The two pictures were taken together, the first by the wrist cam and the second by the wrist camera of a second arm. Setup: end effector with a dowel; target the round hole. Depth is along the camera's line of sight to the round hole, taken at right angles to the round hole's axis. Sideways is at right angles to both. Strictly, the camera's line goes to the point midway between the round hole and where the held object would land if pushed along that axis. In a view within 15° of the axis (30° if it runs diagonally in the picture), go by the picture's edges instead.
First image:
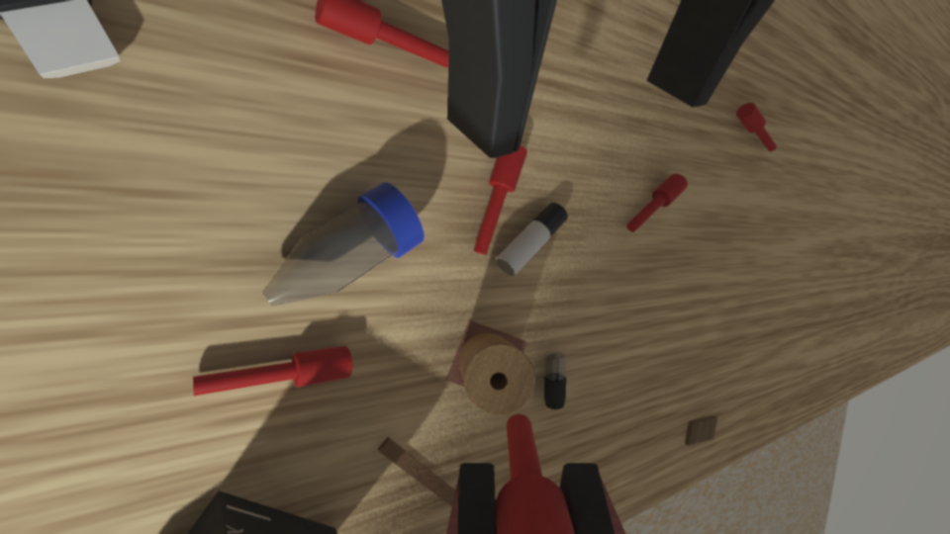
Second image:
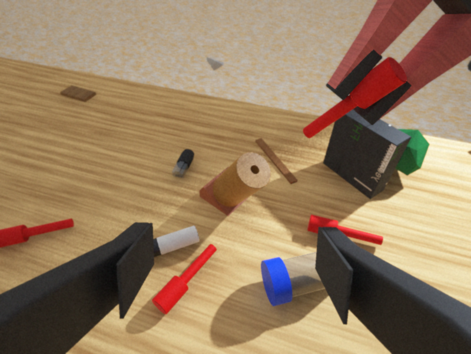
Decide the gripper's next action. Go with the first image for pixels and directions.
Tilt the dowel's rear end 7° to the right and 9° toward the top of the picture, pivoting on its tip. Shift the dowel 0.29 cm to the right. Then slide it straight in.
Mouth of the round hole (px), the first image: [498, 381]
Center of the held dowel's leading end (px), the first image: [518, 426]
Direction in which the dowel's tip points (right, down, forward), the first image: [0.03, -0.10, 0.99]
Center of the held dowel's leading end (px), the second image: [307, 132]
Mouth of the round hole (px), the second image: [254, 169]
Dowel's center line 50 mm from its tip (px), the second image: [378, 82]
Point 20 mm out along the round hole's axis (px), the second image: [267, 159]
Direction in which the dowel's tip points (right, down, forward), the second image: [-0.55, 0.40, 0.73]
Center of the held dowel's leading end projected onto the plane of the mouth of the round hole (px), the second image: [257, 171]
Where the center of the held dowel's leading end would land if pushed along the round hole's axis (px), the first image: [492, 381]
